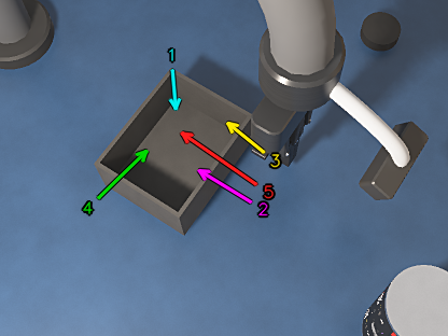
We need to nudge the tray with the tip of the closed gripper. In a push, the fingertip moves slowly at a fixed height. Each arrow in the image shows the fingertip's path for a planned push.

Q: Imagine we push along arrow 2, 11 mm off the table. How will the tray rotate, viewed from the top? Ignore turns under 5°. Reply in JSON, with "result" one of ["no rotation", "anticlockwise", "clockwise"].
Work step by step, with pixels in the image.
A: The push goes from (250, 201) to (199, 170).
In the image, it goes mostly left.
The center of mass is at (178, 153). Projected to the push's height, it's at (179, 157).
The push's line passes through the center of mass.
Pushing left, through the center of mass, slides it with almost no turn.
Answer: {"result": "no rotation"}
